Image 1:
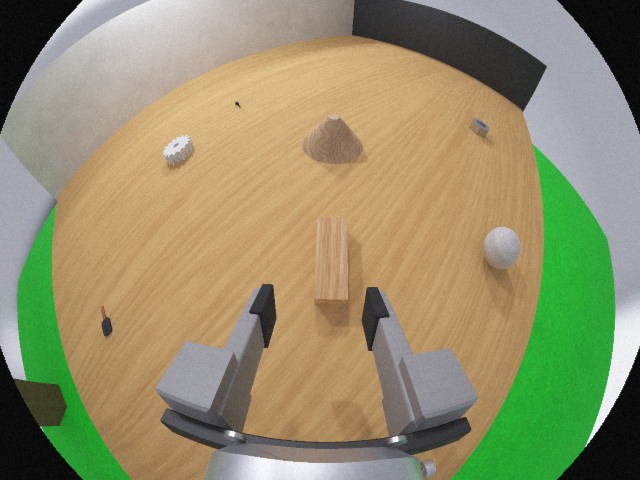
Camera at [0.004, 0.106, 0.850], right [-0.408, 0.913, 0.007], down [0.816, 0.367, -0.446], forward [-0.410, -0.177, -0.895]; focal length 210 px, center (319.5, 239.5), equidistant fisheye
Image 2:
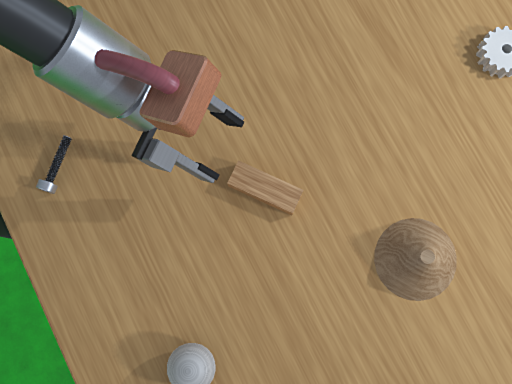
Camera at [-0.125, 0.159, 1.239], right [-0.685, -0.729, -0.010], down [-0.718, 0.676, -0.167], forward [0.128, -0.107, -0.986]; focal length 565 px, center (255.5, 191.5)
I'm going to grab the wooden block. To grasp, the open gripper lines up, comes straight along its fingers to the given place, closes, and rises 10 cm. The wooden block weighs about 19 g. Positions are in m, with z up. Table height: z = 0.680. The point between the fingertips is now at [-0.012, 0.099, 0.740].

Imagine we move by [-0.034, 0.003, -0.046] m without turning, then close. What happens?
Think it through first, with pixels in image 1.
Open fingertips: [310, 274] and [370, 275]
Their height above the table: 0.014 m
Way in: clear.
The fingers overlap it by 0.016 m from their tips.
Width at the pads: 0.026 m
Once gripped, the pads press on it head-on.
Weight: about 19 g
Center of mass: [331, 259]
The pads can hold that.
Answer: It's held firmly, and lifts cleanly.
